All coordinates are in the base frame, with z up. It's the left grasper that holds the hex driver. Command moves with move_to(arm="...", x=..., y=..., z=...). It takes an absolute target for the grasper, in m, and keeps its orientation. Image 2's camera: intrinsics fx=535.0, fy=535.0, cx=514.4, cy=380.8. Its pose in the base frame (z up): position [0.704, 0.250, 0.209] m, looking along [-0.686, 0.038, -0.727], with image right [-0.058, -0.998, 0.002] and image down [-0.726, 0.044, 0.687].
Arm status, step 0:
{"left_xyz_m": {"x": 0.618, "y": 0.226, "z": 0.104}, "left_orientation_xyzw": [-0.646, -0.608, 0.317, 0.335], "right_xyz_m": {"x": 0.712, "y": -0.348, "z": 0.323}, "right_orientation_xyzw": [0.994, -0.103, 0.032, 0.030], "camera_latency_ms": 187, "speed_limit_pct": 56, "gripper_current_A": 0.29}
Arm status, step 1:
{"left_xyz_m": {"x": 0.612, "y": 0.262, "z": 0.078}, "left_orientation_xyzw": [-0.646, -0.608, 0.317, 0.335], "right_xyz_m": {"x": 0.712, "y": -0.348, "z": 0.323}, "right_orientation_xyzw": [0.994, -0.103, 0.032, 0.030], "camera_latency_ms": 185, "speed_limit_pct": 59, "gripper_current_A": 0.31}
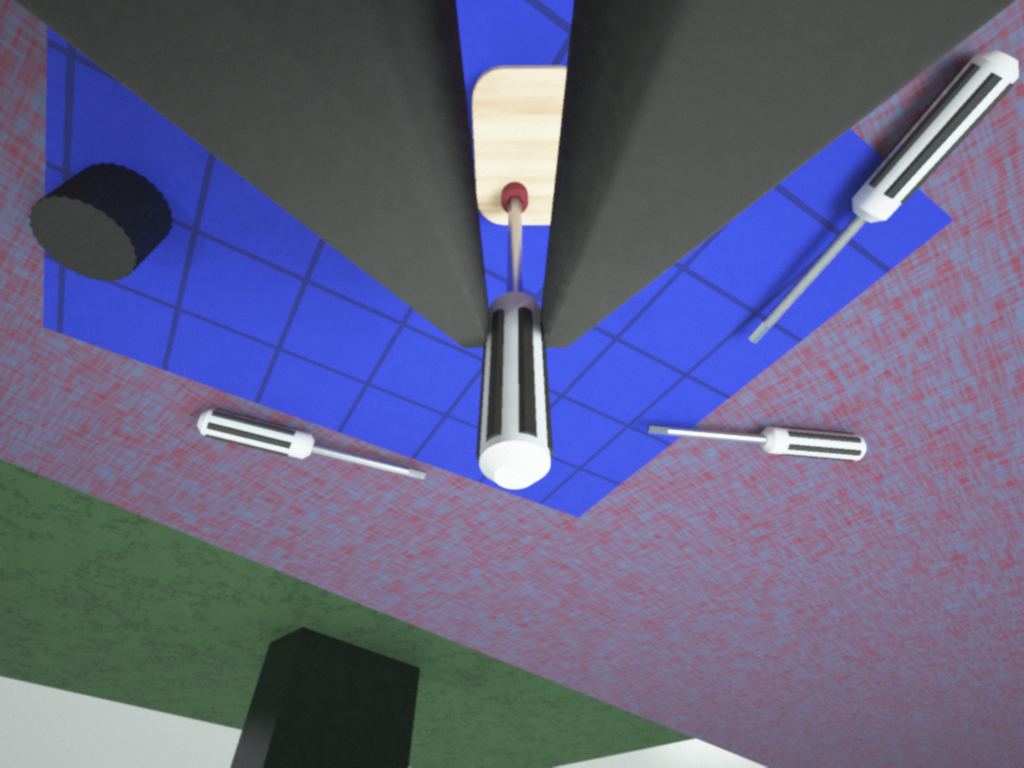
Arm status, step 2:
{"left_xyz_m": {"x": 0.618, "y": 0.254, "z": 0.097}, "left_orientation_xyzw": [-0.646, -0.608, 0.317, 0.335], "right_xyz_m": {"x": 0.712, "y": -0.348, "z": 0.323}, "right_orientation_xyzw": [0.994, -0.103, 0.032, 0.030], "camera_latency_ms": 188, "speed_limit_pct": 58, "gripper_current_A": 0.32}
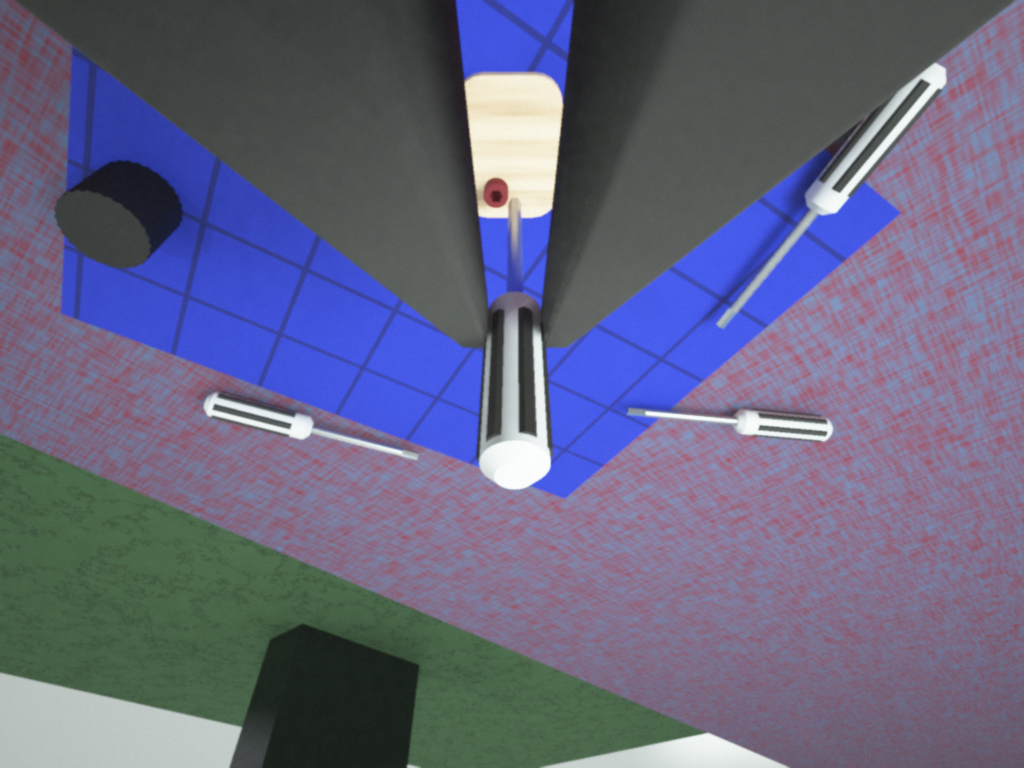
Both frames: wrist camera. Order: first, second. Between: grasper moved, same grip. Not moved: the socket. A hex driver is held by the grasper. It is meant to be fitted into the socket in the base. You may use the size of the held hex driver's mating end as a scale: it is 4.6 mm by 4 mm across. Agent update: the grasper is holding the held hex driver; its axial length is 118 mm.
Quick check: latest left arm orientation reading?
[-0.646, -0.608, 0.317, 0.335]
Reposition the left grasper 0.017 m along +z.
move_to(arm="left", x=0.618, y=0.254, z=0.114)
